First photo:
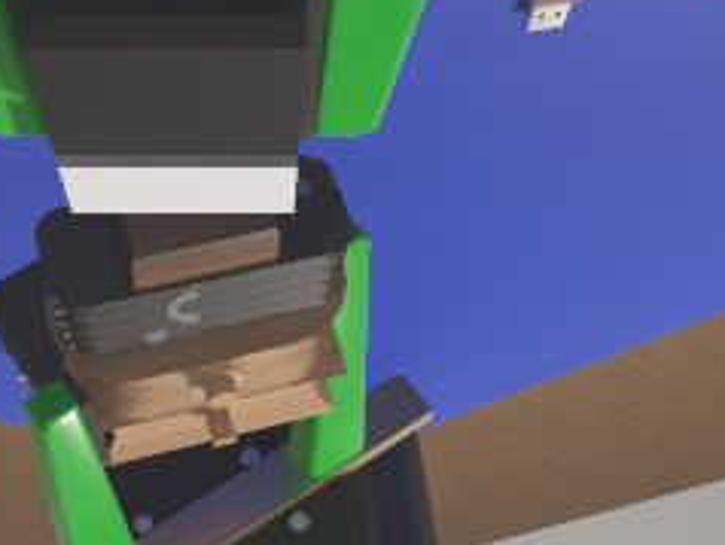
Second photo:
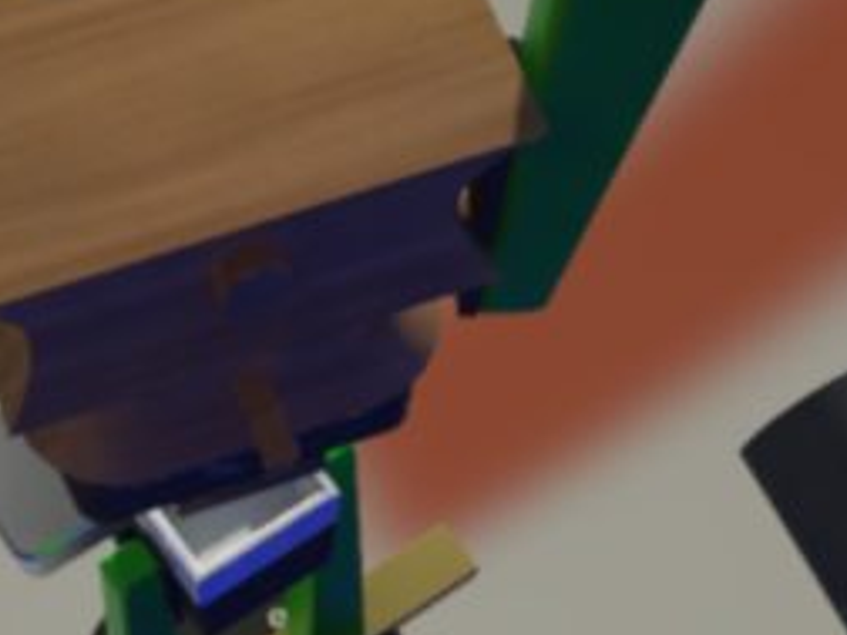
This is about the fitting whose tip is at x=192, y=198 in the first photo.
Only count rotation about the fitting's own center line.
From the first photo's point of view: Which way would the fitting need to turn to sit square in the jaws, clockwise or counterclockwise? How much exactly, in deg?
19 degrees counterclockwise

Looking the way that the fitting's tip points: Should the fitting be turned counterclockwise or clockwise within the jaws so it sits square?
clockwise

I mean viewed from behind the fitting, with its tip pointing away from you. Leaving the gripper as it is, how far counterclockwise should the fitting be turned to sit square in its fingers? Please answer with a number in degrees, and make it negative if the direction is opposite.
-19

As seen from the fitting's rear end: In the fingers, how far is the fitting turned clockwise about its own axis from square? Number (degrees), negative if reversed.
-19
